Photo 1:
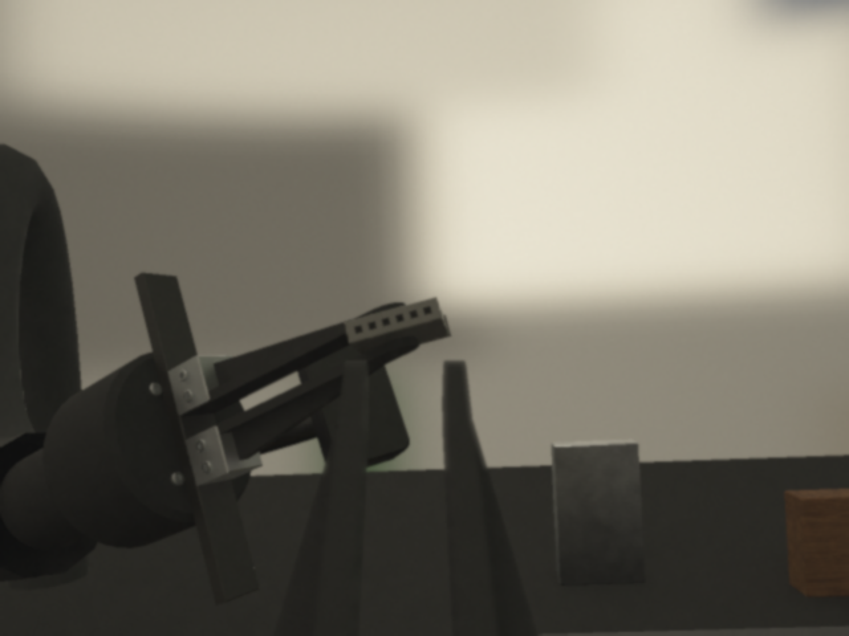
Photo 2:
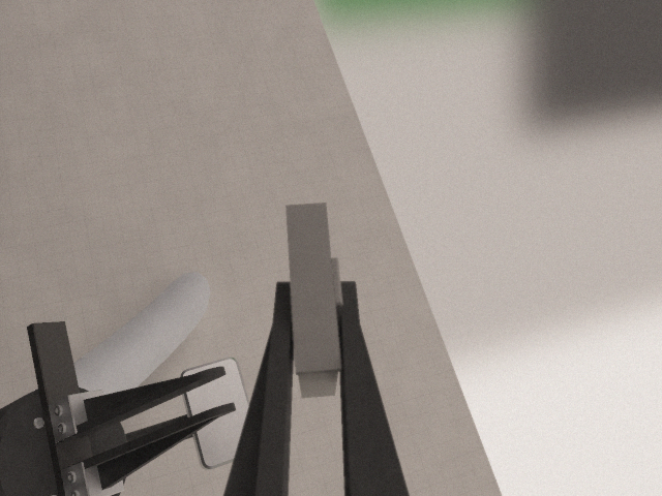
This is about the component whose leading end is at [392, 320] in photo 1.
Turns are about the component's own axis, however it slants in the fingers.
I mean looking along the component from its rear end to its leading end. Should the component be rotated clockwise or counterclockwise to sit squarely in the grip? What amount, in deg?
Clockwise, 4°
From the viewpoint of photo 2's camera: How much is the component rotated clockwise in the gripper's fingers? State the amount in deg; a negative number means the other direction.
-4
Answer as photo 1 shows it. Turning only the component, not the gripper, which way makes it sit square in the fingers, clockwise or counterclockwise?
Counterclockwise
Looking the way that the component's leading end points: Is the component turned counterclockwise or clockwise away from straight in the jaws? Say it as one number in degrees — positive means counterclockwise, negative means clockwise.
4
